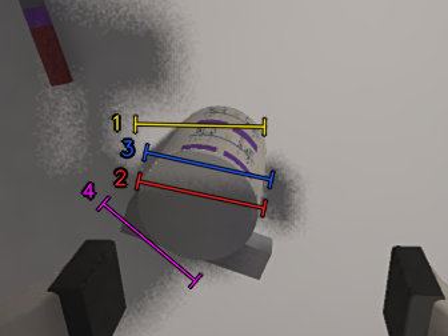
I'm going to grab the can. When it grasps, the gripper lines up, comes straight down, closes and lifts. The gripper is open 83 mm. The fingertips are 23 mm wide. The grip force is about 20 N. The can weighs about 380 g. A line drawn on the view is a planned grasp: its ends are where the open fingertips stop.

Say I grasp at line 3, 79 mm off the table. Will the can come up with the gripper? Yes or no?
Yes
